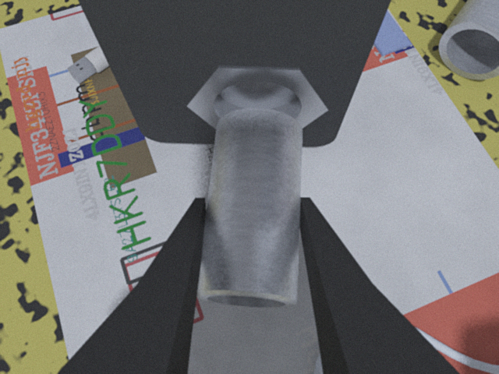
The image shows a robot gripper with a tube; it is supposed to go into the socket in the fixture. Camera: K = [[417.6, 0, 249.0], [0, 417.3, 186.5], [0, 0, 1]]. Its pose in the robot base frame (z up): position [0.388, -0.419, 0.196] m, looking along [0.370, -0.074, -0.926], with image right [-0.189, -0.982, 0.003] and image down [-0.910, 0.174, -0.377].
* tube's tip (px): (259, 131)
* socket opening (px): (257, 108)
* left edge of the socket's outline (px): (213, 107)
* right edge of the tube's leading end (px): (302, 134)
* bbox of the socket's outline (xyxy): [213, 81, 301, 130]
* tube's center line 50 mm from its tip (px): (250, 245)
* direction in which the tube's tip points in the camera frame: [0.08, -0.92, 0.38]
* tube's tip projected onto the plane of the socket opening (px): (259, 112)

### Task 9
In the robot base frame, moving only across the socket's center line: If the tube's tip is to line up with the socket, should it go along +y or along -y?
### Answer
+y

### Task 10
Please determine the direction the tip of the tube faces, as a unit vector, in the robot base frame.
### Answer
[0.96, -0.26, 0.00]

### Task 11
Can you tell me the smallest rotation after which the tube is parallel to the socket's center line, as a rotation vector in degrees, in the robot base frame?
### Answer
[0, 0, 3]

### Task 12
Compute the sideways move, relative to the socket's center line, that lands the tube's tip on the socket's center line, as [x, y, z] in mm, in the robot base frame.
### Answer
[0.3, 1.1, 3.2]

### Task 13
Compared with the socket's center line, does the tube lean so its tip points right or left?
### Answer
right

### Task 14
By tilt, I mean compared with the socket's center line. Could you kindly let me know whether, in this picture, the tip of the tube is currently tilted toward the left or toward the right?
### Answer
The tip is tilted toward the right.

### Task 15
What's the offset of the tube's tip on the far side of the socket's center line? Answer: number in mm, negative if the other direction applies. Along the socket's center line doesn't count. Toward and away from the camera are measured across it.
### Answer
+3

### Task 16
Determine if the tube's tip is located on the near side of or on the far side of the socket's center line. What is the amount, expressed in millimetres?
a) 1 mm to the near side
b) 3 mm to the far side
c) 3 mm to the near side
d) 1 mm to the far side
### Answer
b
